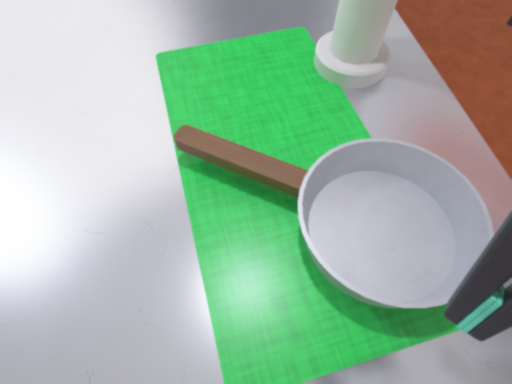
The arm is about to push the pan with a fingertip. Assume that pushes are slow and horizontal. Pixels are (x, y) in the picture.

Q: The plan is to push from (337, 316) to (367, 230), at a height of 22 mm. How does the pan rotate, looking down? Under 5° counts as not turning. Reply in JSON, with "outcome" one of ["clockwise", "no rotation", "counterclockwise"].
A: {"outcome": "no rotation"}
